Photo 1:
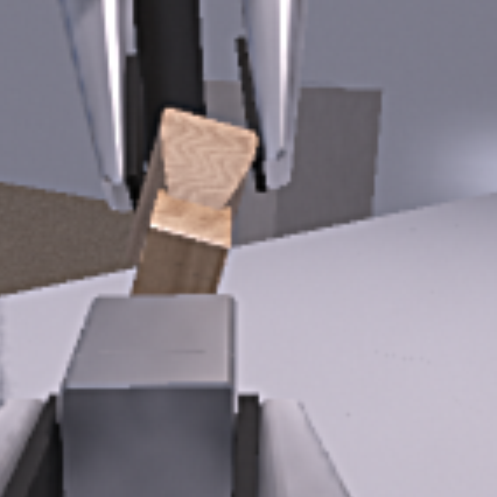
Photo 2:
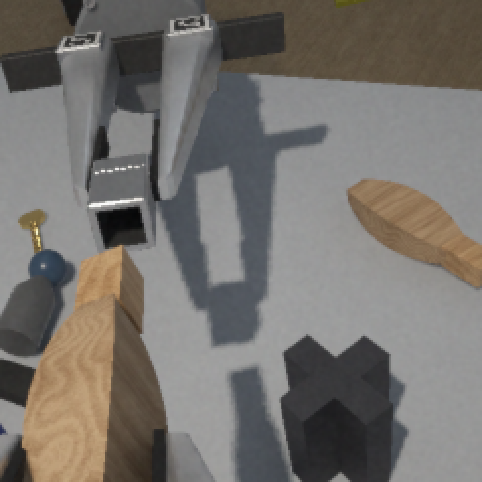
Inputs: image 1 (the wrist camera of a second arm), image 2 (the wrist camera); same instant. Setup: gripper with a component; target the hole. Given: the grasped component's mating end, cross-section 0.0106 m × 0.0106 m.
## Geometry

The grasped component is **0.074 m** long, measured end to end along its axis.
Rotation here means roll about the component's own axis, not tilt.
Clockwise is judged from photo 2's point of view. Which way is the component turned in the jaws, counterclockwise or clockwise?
Counterclockwise
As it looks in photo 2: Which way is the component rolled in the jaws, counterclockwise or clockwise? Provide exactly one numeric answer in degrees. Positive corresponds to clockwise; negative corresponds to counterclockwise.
-25
